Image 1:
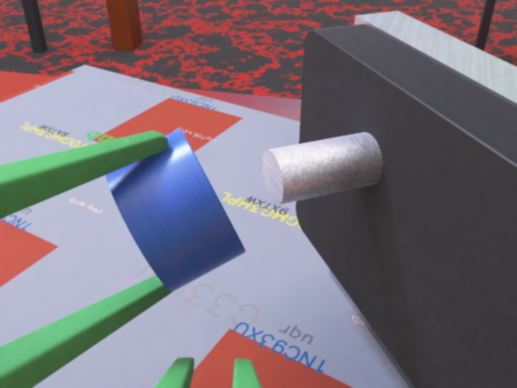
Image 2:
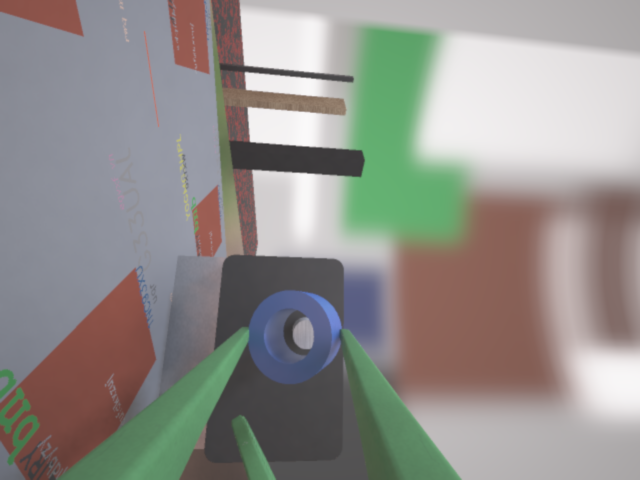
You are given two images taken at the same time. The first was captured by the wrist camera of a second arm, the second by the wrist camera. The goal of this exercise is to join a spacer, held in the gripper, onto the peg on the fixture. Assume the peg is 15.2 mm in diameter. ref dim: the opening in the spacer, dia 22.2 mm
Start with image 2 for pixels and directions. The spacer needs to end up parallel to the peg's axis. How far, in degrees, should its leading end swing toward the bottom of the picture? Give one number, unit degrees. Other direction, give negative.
-0.8

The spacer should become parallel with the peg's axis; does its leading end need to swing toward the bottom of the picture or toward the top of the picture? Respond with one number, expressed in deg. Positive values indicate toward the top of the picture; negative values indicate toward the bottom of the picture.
0.8

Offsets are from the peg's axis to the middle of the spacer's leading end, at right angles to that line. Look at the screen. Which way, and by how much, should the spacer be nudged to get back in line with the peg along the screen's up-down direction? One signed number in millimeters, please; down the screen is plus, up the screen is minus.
+3 mm

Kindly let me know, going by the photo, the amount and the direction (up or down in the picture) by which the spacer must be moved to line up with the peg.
Down, 3 mm

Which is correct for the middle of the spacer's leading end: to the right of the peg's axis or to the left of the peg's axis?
left

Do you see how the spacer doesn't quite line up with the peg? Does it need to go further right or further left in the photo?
It needs to go further right.
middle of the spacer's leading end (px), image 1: (213, 190)
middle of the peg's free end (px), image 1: (272, 177)
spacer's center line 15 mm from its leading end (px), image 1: (163, 216)
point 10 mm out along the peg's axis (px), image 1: (237, 184)
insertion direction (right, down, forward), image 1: [0.94, -0.19, 0.30]
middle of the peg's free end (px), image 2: (307, 334)
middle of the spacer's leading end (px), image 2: (304, 331)
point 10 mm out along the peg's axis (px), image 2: (308, 336)
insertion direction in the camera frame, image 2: [-0.10, 0.22, 0.97]
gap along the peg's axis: 16 mm
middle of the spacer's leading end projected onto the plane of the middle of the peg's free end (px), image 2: (303, 328)
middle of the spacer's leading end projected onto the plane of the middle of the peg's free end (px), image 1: (268, 179)

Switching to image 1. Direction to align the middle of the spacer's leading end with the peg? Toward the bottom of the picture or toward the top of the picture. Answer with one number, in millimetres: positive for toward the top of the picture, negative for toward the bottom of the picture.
0
